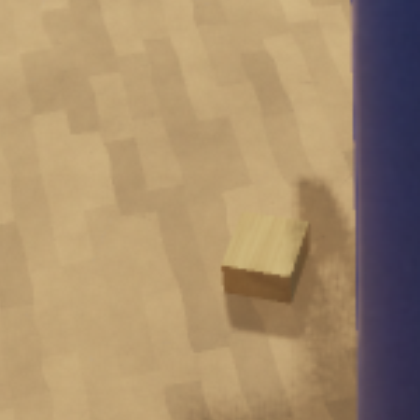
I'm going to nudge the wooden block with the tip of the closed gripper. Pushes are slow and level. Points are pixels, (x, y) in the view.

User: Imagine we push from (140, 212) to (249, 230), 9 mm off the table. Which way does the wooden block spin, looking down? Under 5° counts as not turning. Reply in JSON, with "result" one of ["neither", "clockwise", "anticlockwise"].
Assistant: {"result": "clockwise"}
